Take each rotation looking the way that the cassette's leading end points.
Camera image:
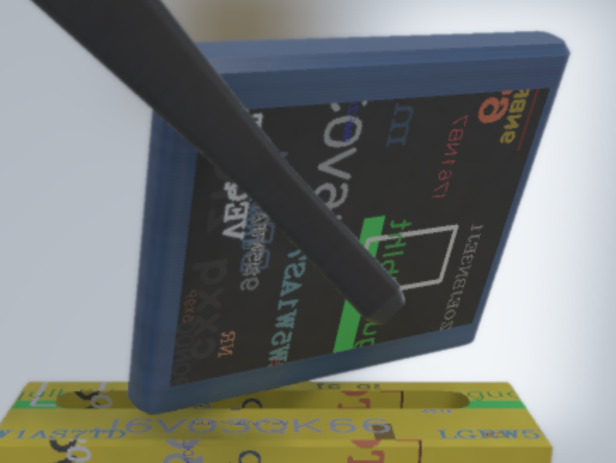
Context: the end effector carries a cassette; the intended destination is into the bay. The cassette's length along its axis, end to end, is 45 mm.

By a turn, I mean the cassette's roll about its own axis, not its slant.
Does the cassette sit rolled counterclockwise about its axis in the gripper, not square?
yes
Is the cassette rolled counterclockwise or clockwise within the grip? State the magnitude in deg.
34° counterclockwise
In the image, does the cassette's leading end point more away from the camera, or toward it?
away
